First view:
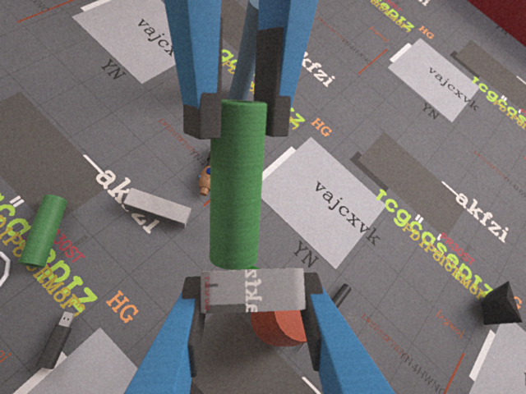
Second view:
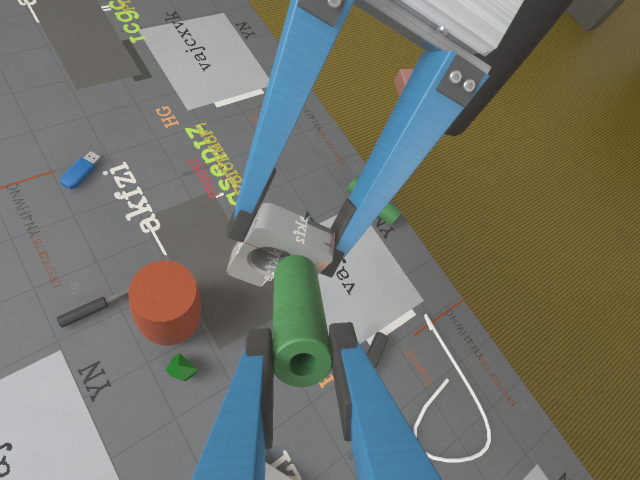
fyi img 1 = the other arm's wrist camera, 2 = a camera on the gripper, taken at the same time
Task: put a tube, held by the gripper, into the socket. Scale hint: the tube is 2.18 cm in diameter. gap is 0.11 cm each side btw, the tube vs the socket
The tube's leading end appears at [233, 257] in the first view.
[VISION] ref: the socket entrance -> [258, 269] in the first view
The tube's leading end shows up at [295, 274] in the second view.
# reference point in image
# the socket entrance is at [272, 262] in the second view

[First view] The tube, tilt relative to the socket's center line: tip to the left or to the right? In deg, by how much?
left, 4°

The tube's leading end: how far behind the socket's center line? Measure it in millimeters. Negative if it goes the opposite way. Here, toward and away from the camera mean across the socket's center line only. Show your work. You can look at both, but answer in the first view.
The first view: tip at [233, 257], socket at [258, 269]
The second view: tip at [295, 274], socket at [272, 262]
Let g be the gap along the axis, d the offset away from the first view's camera, and s the offset to the right in the first view
s ≈ -11.3 mm
In the first view it looks 5.6 mm out along the axis: 1.0 g + 0.01 d = 5.6
In the second view it looks 3.3 mm out along the axis: 0.83 g + 0.53 d - 0.16 s = 3.3
Solving: g = 5.7 mm, d = -6.0 mm
Final answer: -6.0

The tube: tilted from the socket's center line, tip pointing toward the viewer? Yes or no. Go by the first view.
no

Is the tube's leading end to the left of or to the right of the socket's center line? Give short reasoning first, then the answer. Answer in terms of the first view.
Tip at [233, 257], socket at [258, 269]
Gap along the axis ≈ 5.7 mm
Pushed straight in, it lands at [233, 270]
Its miss has a component of 24.6 px to the left
Scale that way ≈ 2.18 px/mm
Offset = 24.6 / 2.18 = 11.3 mm
Final answer: left

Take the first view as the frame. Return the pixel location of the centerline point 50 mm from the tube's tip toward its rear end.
[237, 148]

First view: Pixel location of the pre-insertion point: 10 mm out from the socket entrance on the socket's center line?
[257, 247]

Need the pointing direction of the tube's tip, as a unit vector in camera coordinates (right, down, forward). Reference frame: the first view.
[-0.06, 0.95, 0.32]

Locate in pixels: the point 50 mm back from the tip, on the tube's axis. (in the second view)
[300, 333]

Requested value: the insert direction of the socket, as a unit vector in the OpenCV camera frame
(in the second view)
[0.11, -0.78, 0.62]

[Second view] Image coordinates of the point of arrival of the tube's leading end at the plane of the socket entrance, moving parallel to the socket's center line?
[297, 265]

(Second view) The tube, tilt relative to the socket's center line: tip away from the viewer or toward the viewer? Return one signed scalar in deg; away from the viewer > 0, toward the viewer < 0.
30

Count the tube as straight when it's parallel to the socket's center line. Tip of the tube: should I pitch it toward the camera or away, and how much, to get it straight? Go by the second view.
Toward, 30°
